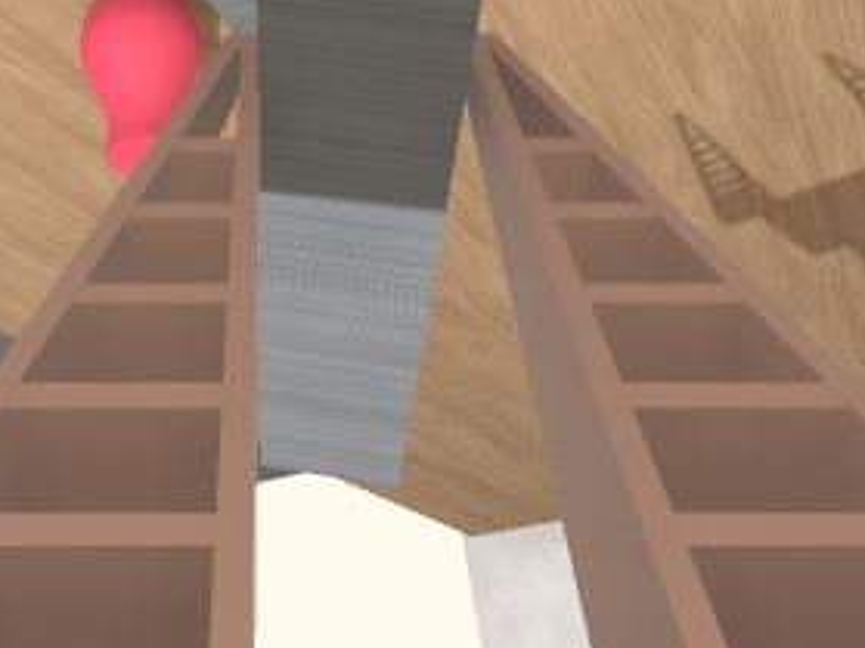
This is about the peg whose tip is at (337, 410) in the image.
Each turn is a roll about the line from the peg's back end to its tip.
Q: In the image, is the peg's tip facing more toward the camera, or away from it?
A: Away

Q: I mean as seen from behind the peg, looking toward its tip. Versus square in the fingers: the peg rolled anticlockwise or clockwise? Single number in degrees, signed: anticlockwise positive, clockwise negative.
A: -10

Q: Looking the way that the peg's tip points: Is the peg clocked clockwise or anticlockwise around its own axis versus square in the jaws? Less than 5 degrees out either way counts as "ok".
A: Clockwise
